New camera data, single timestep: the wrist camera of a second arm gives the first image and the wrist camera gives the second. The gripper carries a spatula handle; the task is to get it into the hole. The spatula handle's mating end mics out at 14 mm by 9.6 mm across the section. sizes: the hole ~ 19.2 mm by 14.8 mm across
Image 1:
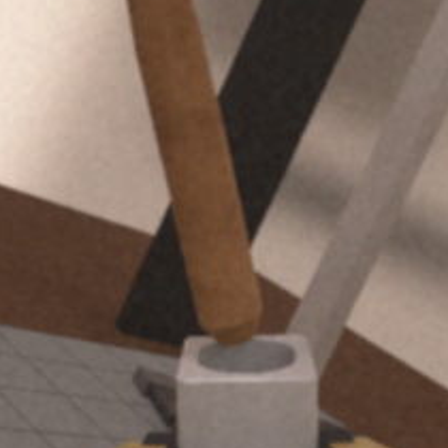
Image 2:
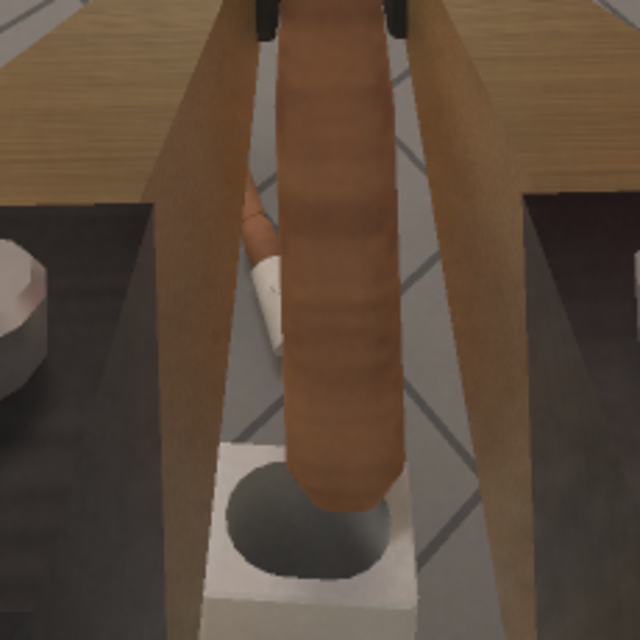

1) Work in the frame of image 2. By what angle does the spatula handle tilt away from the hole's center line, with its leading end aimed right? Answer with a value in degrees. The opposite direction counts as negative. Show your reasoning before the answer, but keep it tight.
Leading end at [346, 494]
50 mm back along its center line: [333, 63]
If it were straight, that would be at [374, 103]
The difference has a component of 44.5 px left
At about 8.9 px/mm, that's 44.5 / 8.9 = 5.0 mm
Its back end leans asin(5.0 / 50) = 6° that way, so its leading end points right
Answer: 6
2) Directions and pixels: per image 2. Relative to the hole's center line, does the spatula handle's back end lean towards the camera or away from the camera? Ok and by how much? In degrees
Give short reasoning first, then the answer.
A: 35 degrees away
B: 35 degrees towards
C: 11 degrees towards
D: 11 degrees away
If it were straight, the spatula handle would be seen about 44° from end-on
It's seen about 55° from end-on
Its back end leans 55 - 44 = 11° away from the camera, so its leading end points towards the camera
Answer: D
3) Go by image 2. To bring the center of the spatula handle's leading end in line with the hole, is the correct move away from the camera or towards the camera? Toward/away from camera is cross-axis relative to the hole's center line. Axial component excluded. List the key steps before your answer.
Image 2: leading end at [346, 494], hole at [308, 517]
Image 1: leading end at [236, 335], hole at [246, 355]
Let g be the gap along the axis, d the offset away from image 2's camera, and s the offset to the right in image 2
s ≈ 4.2 mm
In image 2 it looks 2.5 mm out along the axis: 0.68 g + 0.73 d - 0.01 s = 2.5
In image 1 it looks 3.0 mm out along the axis: 0.96 g + 0.02 d + 0.27 s = 3.0
Solving: g = 1.9 mm, d = 1.7 mm
Answer: towards
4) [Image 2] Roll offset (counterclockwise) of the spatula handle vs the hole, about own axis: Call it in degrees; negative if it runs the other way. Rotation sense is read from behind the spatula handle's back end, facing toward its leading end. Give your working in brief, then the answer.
Across its leading end, its midline runs from [310, 493] to [382, 494]
Matched to the hole, that would run from [310, 495] to [382, 493]
So it's rolled about 3° clockwise
Answer: -3
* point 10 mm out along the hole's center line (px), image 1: [245, 290]
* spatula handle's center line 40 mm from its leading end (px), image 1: [178, 80]
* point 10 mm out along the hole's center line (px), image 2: [313, 443]
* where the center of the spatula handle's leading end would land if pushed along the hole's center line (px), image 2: [345, 508]
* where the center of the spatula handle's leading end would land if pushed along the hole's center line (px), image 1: [236, 347]
